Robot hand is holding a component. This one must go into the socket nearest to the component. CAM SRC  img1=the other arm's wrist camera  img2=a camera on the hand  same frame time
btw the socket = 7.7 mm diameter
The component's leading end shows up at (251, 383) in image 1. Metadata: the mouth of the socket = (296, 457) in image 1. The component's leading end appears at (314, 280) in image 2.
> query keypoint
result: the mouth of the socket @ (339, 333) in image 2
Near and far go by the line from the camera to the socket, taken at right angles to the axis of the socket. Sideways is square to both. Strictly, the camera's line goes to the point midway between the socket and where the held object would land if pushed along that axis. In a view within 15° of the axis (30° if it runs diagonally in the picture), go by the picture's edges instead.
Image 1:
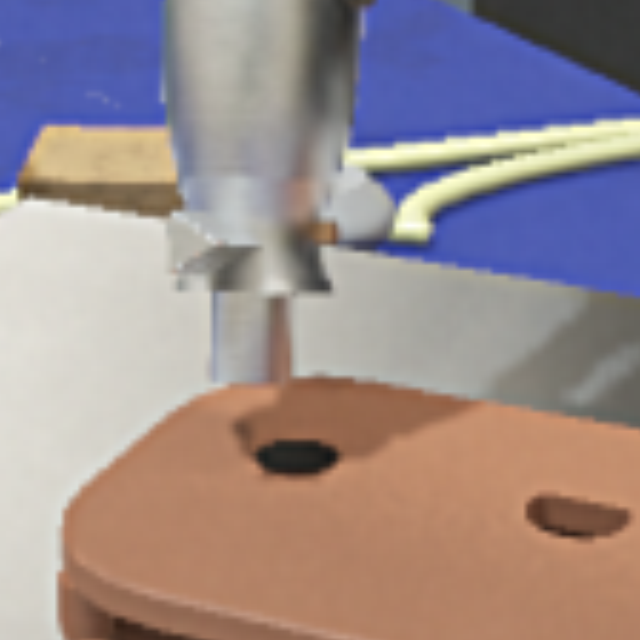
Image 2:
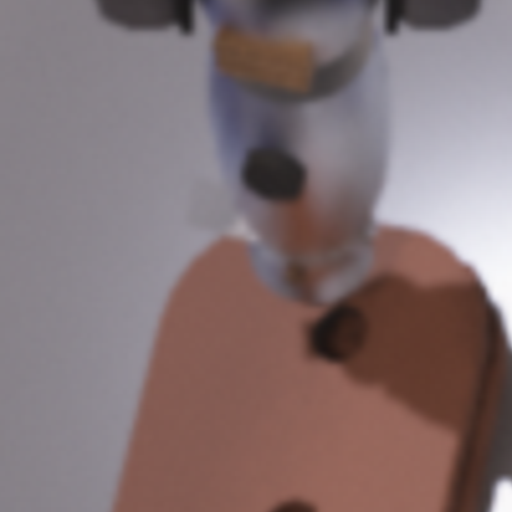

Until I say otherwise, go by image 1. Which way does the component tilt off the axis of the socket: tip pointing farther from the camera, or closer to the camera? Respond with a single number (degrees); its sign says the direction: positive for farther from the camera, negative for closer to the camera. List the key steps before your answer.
If it were straight, the component would be seen about 66° from end-on
It's seen about 87° from end-on
Its back end leans 87 - 66 = 21° farther from the camera, so its tip points closer to the camera
Answer: -21
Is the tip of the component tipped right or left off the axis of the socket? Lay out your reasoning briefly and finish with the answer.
Tip at (251, 383)
30 mm back along its center line: (261, 41)
If it were straight, that would be at (249, 52)
The difference has a component of 11.0 px right
At about 11.72 px/mm, that's 11.0 / 11.72 = 0.9 mm
Its back end leans asin(0.9 / 30) = 2° that way, so its tip points left
Answer: left
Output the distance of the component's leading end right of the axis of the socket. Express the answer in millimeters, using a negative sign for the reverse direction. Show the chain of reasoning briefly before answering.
Tip at (251, 383), socket at (296, 457)
Gap along the axis ≈ 6.9 mm
Pushed straight in, it lands at (251, 454)
Its miss has a component of 45.6 px left
Scale that way ≈ 11.31 px/mm
Offset = 45.6 / 11.31 = 4.0 mm
Answer: -4.0
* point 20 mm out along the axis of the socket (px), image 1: (297, 245)
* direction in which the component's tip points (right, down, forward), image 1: [-0.03, 1.00, -0.02]
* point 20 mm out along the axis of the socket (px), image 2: (268, 264)
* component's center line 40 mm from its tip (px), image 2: (296, 62)
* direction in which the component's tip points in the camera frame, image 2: [0.00, 0.26, 0.96]
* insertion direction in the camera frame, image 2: [0.37, 0.21, 0.91]
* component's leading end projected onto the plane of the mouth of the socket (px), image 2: (337, 303)
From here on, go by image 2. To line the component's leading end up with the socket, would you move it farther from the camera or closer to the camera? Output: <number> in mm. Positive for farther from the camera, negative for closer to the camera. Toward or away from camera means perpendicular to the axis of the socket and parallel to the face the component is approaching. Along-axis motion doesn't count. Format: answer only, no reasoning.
-3.2
